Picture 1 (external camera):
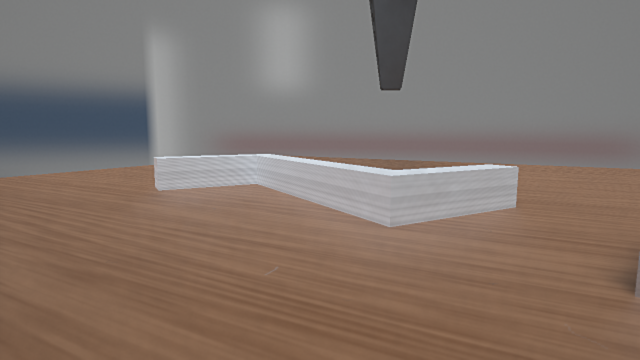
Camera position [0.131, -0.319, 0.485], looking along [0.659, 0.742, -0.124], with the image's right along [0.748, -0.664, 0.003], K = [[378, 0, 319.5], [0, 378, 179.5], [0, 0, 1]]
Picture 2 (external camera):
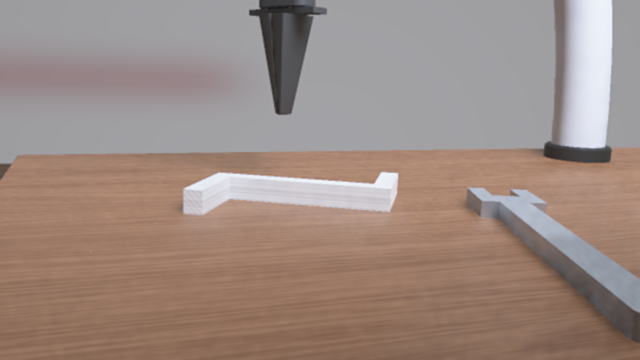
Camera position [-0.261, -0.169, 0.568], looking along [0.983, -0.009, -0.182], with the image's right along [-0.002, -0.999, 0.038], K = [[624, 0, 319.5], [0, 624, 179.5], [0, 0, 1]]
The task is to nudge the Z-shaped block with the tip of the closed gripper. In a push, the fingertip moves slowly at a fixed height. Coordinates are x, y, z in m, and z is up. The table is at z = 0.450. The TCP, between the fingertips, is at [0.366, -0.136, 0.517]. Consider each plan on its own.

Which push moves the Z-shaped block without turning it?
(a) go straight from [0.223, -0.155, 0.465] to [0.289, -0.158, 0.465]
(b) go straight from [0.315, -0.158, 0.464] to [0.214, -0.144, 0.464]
(a)
